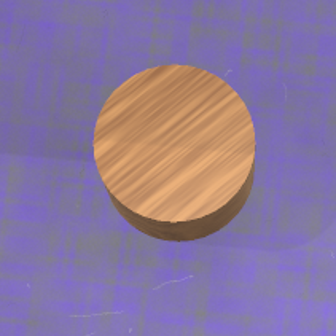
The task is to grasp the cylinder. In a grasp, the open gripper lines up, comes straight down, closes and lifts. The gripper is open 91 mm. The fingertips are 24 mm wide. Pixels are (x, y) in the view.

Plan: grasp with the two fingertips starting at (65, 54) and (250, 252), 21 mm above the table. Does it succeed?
Yes.
